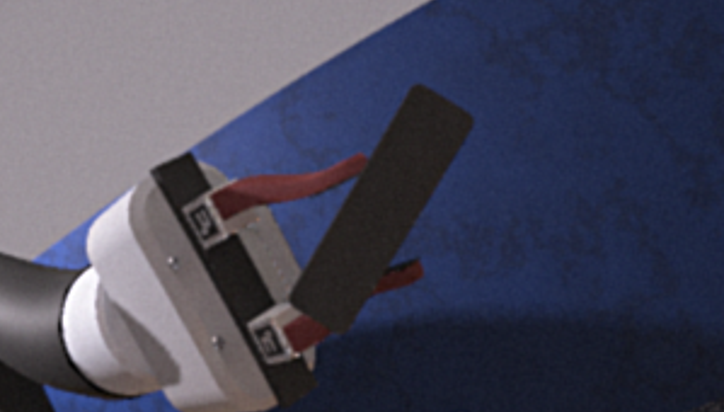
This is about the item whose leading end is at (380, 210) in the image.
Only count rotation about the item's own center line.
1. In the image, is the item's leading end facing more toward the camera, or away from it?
Toward
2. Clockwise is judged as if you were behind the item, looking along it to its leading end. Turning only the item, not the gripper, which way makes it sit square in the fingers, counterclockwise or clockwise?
Counterclockwise
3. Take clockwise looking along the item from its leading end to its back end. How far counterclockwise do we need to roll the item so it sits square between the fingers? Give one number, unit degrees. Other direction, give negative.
-31.8
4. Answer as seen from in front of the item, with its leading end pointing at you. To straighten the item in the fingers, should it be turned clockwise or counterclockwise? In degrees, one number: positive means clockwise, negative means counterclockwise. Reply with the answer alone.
31.8
